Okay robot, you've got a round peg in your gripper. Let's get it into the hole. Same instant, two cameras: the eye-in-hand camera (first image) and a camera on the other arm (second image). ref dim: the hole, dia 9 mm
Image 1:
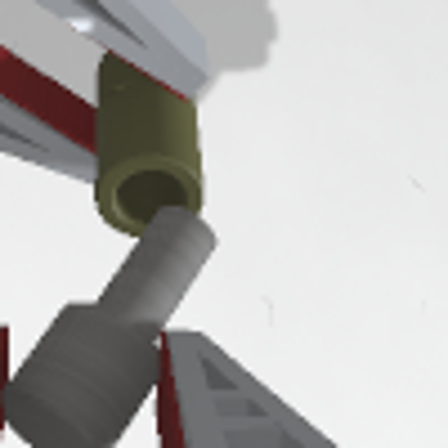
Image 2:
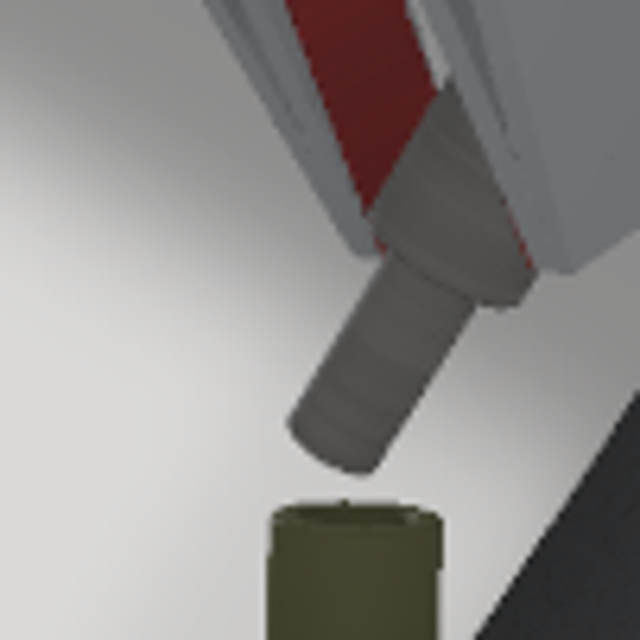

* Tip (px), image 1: [186, 229]
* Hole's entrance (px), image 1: [149, 199]
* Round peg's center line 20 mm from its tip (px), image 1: [107, 347]
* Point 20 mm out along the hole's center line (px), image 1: [153, 307]
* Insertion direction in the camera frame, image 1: [0.02, -0.46, 0.89]
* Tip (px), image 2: [331, 444]
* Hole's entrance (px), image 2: [356, 514]
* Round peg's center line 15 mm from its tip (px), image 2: [420, 297]
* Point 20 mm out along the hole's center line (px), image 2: [362, 270]
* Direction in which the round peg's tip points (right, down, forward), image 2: [-0.48, 0.84, 0.24]
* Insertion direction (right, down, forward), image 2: [-0.03, 1.00, -0.04]
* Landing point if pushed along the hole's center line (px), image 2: [330, 505]
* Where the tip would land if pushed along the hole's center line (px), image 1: [184, 203]

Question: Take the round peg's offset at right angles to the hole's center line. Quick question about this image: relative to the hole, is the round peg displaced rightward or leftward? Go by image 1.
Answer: It's displaced rightward.

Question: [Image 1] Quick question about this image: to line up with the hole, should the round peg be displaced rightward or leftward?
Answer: It should be displaced leftward.

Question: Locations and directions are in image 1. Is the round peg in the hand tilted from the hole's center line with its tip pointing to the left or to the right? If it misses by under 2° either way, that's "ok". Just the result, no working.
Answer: Right

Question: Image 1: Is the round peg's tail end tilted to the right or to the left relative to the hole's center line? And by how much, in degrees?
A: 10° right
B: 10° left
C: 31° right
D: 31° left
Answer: D

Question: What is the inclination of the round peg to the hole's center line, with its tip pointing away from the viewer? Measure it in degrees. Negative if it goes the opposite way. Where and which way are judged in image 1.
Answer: -11

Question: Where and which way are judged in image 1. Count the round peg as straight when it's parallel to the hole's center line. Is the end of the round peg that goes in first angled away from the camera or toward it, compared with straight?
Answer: toward
